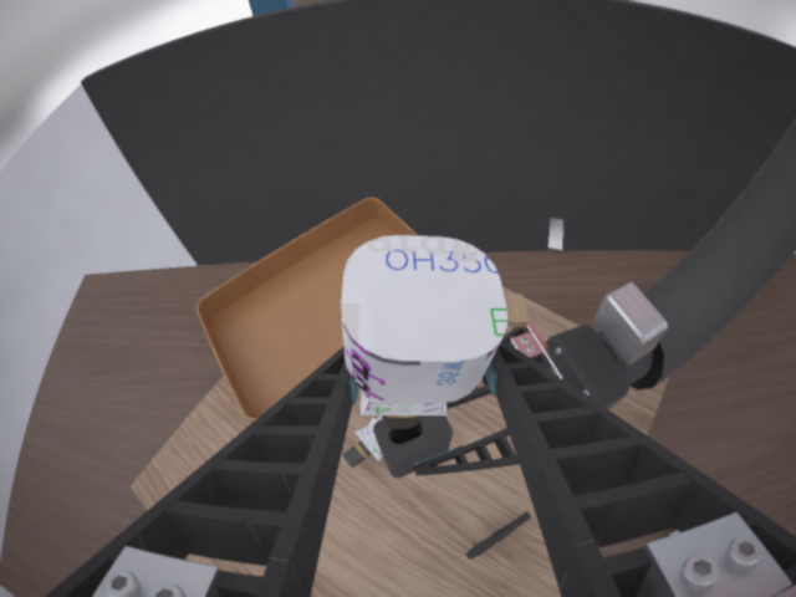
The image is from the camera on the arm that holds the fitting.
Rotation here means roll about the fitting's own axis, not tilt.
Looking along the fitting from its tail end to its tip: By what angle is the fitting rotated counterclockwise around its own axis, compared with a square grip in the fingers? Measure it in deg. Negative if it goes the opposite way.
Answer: 0.2
